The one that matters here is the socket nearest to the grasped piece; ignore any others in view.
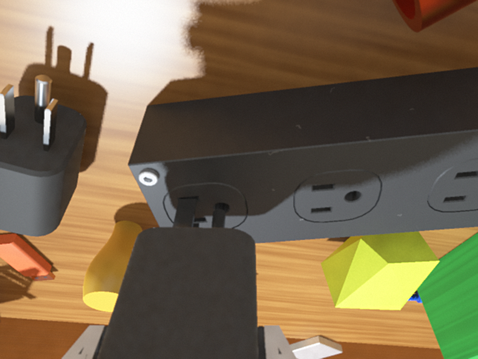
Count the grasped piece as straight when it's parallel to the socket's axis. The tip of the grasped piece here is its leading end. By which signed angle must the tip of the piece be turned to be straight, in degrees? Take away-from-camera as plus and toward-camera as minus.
-6°

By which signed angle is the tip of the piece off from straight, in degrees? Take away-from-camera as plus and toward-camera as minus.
+6°

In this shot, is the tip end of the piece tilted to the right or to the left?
It's tilted to the right.

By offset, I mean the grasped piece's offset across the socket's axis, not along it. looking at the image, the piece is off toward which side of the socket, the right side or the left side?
the left side

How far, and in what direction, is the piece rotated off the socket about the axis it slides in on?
7 degrees clockwise
